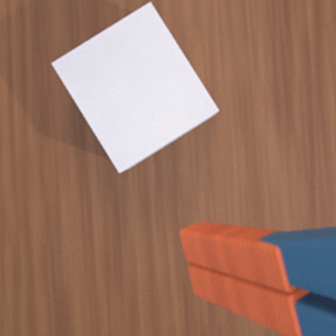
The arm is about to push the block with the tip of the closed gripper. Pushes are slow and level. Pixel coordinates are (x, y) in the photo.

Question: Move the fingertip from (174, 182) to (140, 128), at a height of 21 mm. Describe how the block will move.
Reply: It slides, and turns clockwise by about 10° (seen from above).
